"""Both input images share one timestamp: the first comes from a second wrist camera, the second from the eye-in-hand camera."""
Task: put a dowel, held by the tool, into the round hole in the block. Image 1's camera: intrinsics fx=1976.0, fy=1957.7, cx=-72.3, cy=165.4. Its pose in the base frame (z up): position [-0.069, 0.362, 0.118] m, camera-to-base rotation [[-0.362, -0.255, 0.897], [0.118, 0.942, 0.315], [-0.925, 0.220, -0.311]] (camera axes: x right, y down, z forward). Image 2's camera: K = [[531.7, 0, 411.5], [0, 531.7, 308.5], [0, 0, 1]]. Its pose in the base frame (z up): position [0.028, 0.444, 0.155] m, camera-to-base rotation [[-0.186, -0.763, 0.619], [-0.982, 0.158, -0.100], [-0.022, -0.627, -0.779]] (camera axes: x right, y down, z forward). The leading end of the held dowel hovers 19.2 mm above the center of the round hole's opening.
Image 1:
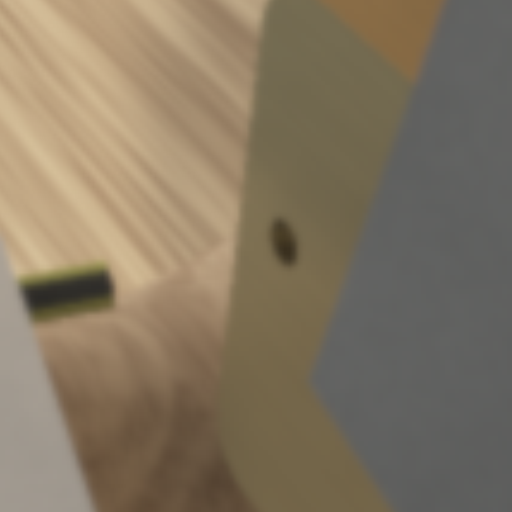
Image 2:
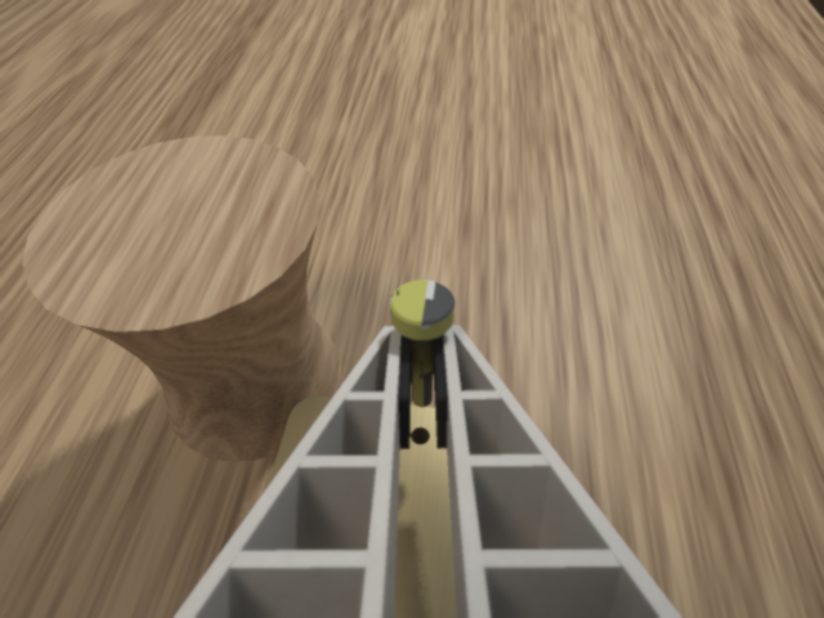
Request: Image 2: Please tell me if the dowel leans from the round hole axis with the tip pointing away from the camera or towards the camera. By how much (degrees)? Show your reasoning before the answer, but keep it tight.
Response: If it were straight, the dowel would be seen about 29° from end-on
It's seen about 35° from end-on
Its back end leans 35 - 29 = 6° away from the camera, so its tip points towards the camera
Final answer: 6° towards
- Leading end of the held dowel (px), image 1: (106, 285)
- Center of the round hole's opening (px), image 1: (284, 243)
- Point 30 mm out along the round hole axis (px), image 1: (0, 318)
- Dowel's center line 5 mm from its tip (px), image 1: (55, 294)
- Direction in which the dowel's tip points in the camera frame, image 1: [0.96, -0.16, 0.22]
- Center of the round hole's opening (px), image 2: (420, 435)
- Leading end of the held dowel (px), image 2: (422, 398)
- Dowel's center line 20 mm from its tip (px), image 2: (422, 340)
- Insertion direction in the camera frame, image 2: [0.02, 0.63, 0.78]
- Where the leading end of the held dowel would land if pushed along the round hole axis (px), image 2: (422, 436)
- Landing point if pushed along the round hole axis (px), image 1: (284, 238)
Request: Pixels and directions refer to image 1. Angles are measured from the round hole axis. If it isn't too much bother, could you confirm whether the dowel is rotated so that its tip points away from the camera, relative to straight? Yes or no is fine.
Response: No
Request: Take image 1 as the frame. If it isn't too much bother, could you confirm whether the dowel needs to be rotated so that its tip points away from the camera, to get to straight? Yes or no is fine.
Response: Yes
